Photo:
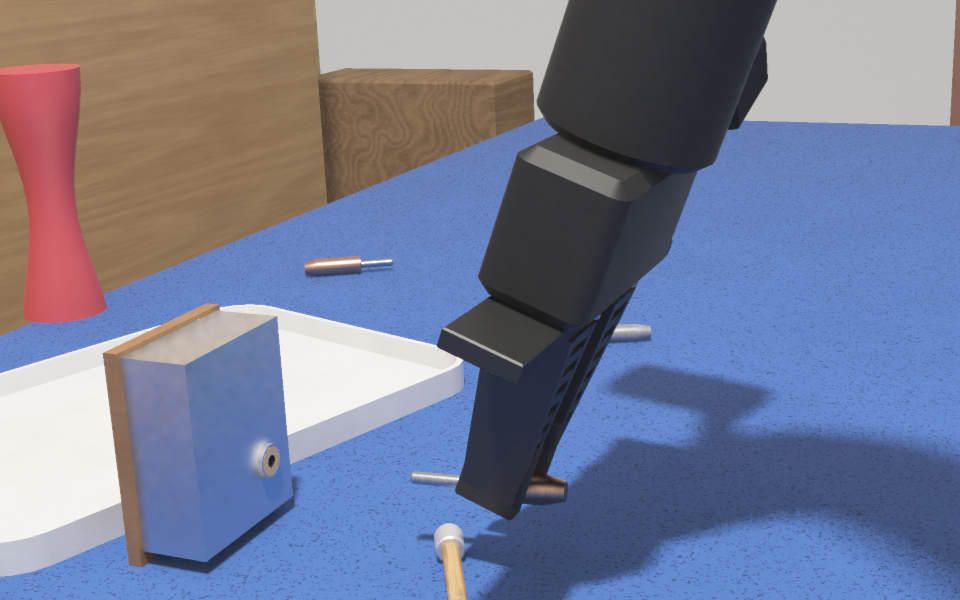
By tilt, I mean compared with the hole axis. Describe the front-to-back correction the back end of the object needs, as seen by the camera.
Leaning toward the camera
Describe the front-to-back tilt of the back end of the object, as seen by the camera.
Leaning away from the camera
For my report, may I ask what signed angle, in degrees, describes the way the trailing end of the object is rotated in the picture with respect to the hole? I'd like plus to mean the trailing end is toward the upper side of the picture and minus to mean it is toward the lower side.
+2°
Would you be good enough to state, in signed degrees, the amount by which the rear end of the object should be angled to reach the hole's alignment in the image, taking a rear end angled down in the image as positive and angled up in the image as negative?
+2°
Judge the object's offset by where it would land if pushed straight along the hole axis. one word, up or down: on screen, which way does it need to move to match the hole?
down
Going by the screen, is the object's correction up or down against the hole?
The correction is down on the screen.
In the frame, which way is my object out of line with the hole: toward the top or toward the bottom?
top
